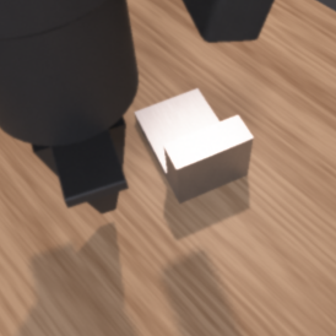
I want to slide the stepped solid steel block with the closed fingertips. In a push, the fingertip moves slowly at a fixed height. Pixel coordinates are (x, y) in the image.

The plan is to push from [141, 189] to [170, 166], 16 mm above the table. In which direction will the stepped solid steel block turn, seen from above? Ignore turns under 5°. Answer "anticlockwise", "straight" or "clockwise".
straight
